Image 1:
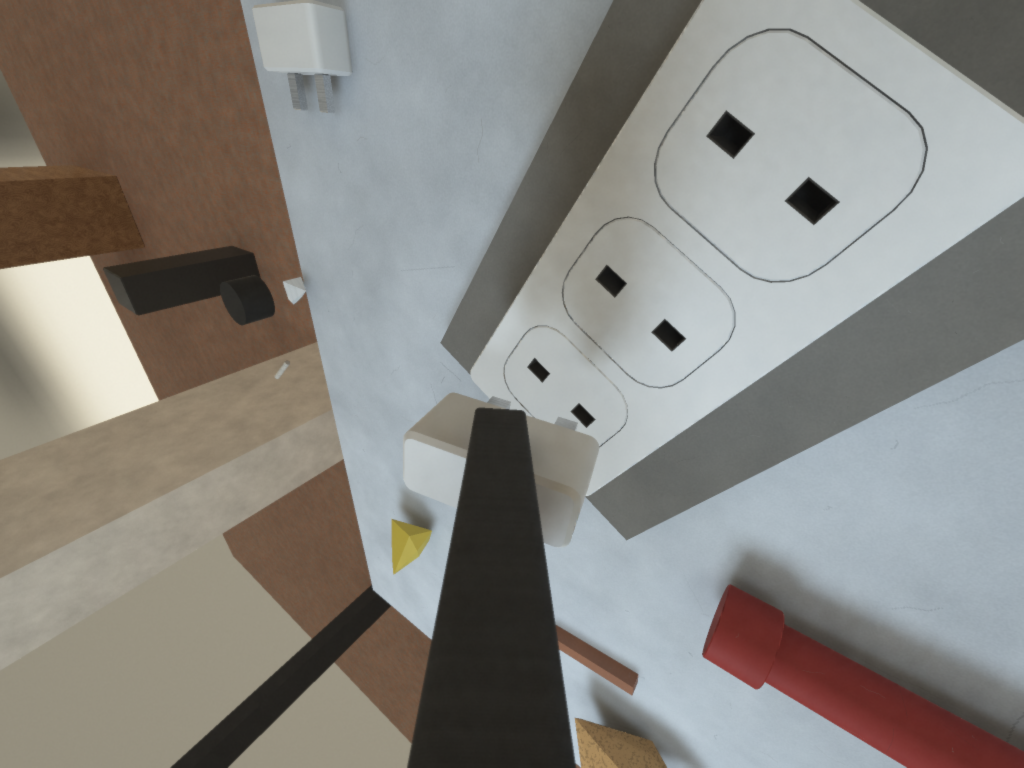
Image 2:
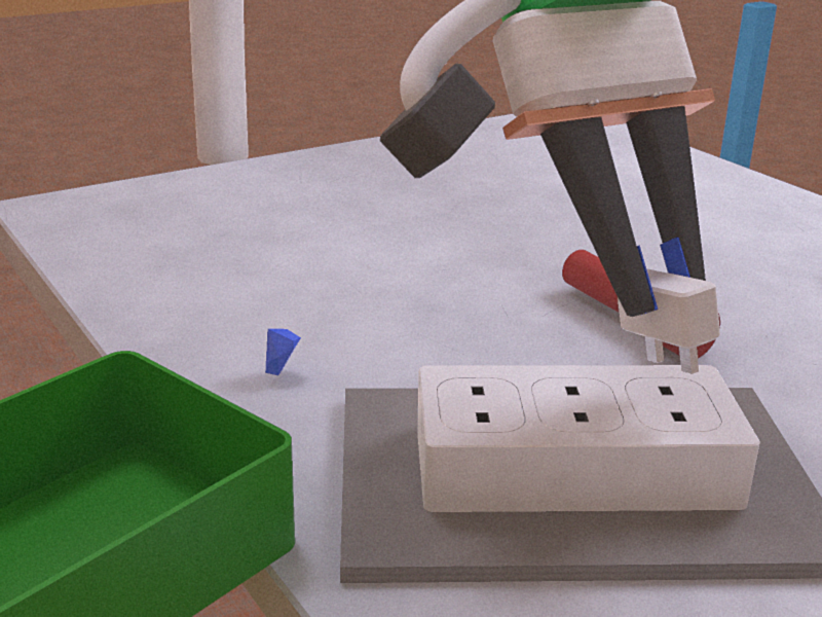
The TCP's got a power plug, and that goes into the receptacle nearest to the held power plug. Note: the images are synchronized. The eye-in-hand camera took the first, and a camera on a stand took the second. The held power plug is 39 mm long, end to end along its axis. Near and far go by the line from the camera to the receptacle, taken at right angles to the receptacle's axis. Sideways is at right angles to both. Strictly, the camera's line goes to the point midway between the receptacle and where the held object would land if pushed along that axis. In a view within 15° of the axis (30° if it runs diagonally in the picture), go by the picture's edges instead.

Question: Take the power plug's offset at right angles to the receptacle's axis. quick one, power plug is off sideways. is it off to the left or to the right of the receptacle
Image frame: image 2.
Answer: to the left

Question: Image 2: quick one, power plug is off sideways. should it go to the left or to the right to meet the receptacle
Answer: to the right

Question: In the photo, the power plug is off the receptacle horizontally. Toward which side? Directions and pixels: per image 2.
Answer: The left side

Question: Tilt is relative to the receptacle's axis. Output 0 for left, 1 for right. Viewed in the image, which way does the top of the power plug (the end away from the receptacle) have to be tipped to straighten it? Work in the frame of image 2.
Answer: 1

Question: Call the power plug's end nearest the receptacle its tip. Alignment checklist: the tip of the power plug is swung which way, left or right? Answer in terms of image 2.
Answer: right

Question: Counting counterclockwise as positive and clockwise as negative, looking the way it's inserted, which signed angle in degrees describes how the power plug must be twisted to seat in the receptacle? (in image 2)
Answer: -27°

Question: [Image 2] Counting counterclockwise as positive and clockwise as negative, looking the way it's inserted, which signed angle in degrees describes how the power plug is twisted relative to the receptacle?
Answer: 27°

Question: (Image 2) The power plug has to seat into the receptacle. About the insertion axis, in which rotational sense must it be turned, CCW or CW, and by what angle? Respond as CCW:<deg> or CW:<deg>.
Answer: CW:27

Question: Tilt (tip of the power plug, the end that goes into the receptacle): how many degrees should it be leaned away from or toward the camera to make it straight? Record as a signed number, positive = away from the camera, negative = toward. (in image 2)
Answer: 7°

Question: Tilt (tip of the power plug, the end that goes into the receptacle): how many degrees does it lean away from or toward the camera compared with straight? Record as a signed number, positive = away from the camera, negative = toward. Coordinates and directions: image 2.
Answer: -7°

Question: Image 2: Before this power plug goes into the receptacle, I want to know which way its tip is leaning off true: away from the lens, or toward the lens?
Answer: Toward the lens

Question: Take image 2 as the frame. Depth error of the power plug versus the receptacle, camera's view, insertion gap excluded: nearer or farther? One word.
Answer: nearer

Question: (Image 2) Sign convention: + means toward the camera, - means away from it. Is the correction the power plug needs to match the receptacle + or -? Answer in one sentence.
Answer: The correction is -.
